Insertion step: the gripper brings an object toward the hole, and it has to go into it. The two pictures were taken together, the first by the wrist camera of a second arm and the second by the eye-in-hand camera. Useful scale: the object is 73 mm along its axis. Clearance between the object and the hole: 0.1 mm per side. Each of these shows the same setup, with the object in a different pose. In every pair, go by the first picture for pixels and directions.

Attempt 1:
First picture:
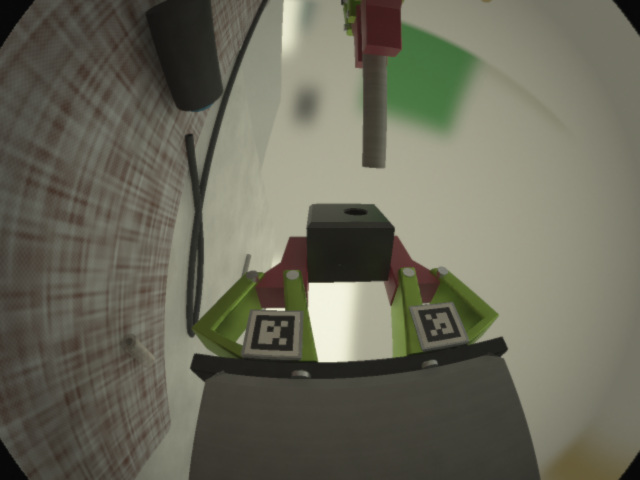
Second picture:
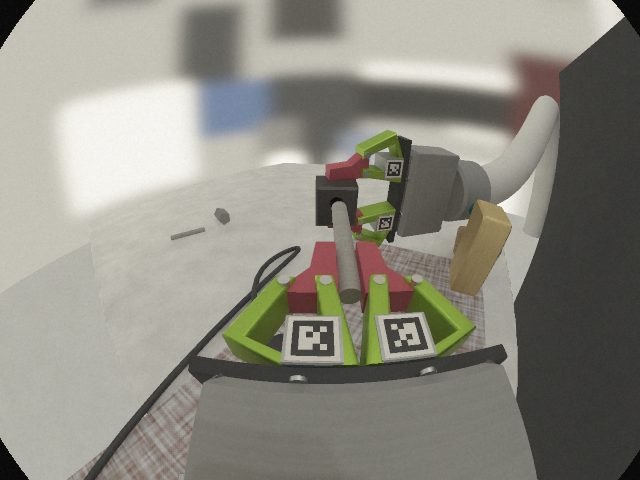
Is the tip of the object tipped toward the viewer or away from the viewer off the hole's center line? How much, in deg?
0 degrees

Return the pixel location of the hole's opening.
[355, 211]

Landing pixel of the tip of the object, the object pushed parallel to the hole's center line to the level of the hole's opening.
[371, 211]

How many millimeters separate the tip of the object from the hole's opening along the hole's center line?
19 mm

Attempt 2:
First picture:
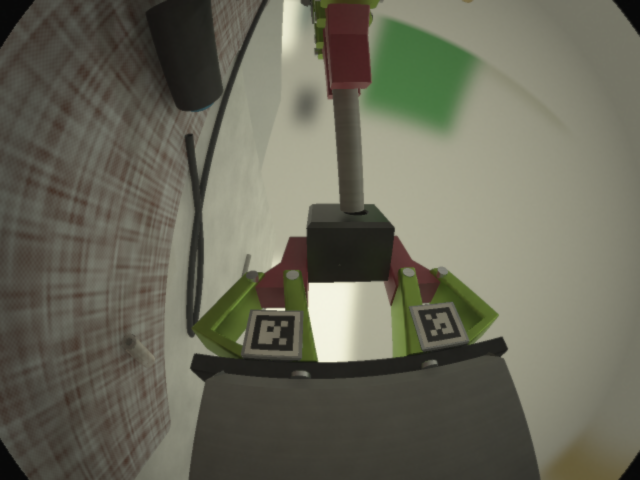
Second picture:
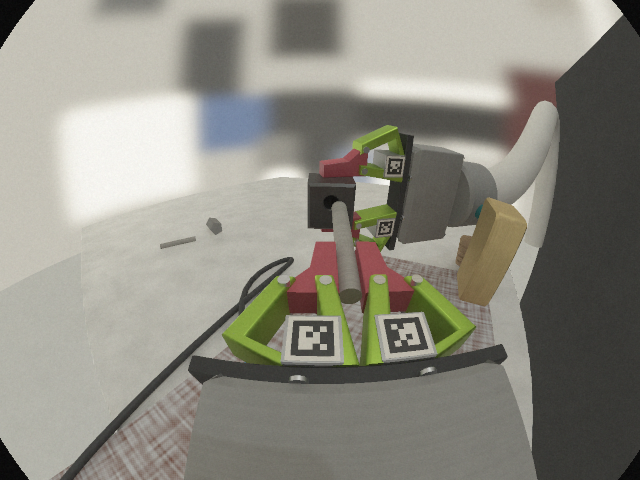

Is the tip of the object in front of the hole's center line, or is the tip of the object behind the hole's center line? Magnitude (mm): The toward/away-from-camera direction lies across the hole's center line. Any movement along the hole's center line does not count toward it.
in front, 5 mm

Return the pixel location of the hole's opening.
[355, 211]

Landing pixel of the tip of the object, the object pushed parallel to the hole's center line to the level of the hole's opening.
[351, 214]

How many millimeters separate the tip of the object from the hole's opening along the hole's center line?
2 mm

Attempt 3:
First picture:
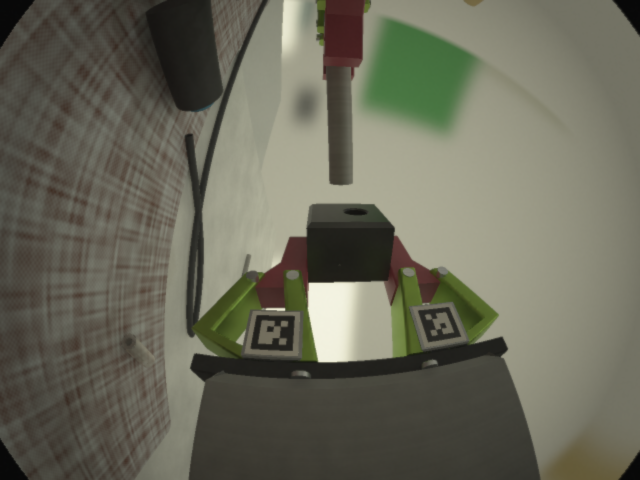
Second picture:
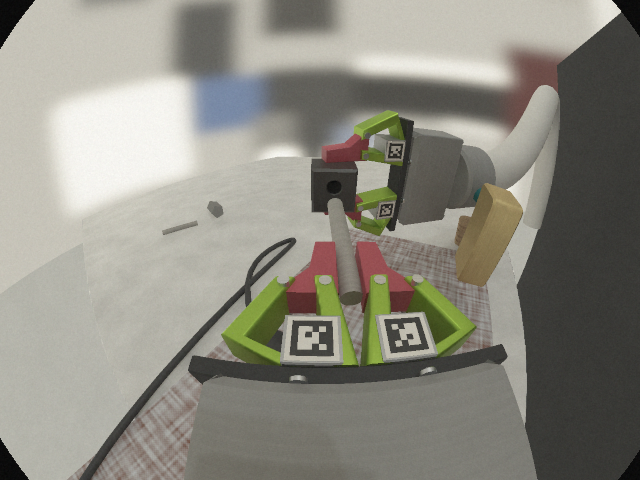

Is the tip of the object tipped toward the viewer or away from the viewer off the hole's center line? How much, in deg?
away, 2 degrees

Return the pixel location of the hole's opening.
[355, 211]

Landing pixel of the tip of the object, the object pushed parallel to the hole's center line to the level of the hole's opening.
[340, 211]

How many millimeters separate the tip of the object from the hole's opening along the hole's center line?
12 mm

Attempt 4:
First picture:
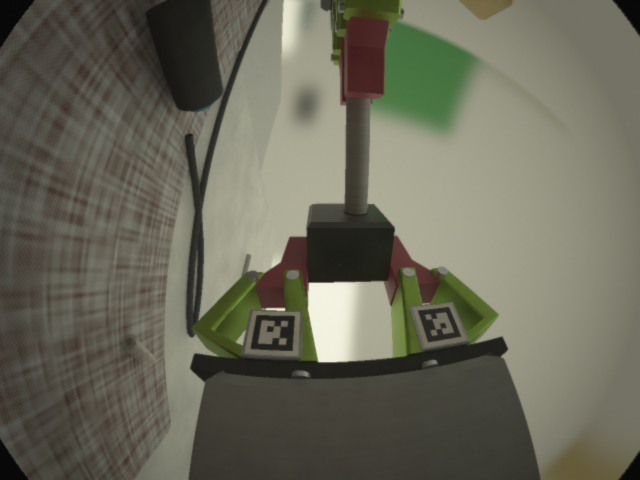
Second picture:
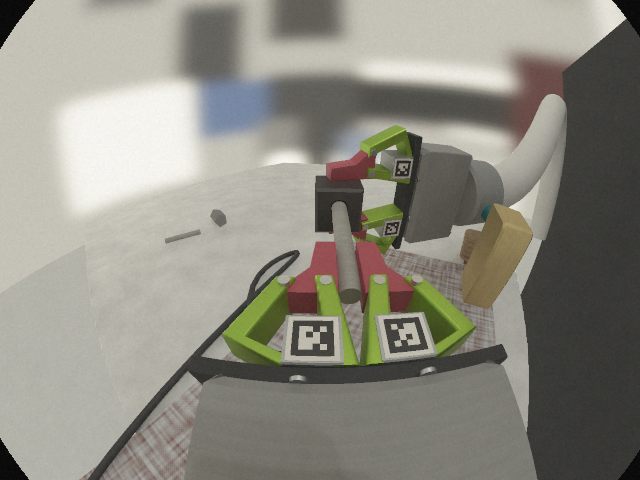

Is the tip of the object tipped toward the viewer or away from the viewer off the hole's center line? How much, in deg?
0 degrees

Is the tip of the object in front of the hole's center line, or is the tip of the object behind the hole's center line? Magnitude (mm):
0 mm

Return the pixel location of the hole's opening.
[355, 211]

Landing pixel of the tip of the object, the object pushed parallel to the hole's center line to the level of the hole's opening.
[355, 211]

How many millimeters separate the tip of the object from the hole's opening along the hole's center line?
0 mm
